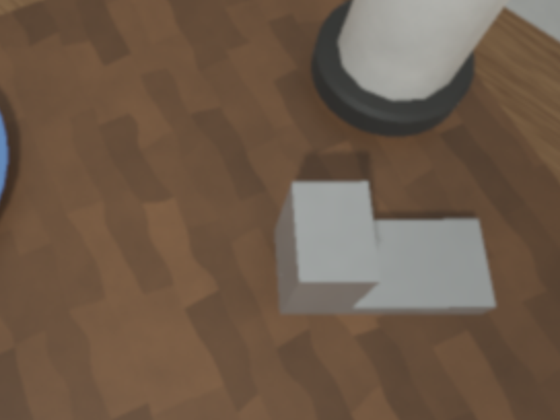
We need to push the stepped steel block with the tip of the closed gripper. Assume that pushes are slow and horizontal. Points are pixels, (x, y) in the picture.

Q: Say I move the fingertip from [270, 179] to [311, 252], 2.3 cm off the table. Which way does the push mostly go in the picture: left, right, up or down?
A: down

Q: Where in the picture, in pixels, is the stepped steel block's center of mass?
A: [352, 257]

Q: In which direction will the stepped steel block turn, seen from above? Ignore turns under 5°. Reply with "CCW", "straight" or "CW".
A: CCW
